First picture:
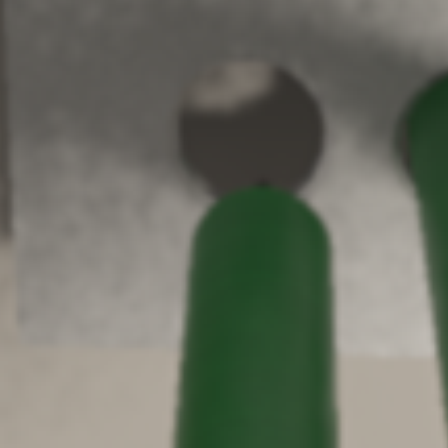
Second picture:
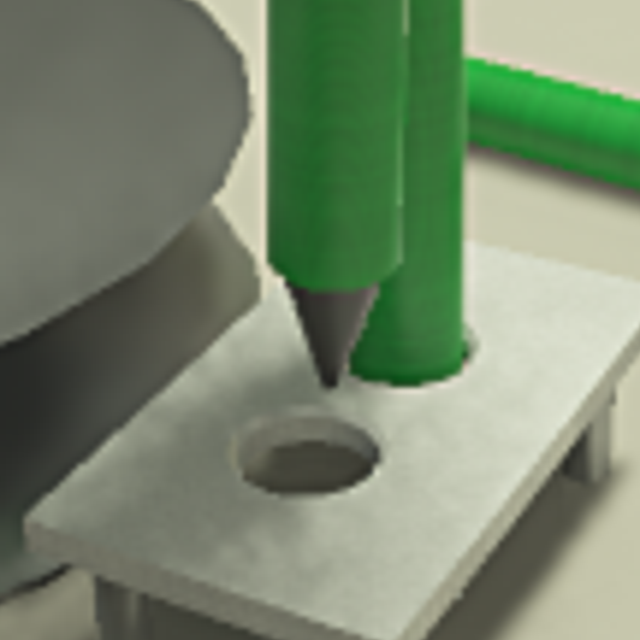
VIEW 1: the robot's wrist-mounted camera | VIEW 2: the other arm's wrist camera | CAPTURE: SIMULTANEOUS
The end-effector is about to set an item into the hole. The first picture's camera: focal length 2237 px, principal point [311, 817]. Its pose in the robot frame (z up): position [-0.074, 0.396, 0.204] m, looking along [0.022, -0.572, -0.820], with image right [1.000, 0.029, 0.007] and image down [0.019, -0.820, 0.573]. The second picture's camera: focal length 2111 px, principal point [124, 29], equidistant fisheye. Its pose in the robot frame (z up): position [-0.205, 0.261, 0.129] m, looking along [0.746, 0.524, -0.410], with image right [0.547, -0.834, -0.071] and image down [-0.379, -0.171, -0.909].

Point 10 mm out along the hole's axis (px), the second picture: [304, 355]
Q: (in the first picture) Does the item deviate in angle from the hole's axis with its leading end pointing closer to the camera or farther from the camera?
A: Closer
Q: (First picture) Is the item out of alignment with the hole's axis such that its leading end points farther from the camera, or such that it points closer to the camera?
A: Closer
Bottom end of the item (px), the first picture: [263, 187]
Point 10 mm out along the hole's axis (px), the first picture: [249, 181]
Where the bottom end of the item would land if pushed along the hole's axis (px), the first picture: [264, 160]
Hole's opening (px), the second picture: [307, 449]
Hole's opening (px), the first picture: [251, 140]
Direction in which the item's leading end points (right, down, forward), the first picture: [-0.01, -0.61, 0.79]
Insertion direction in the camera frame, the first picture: [-0.01, -0.57, 0.82]
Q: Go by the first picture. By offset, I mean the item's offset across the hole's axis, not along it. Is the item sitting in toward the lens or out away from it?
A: out
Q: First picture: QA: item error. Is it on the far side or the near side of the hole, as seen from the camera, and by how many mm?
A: Far side, 2 mm
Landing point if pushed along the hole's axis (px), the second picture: [331, 447]
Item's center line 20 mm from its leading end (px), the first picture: [260, 293]
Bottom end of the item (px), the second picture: [329, 387]
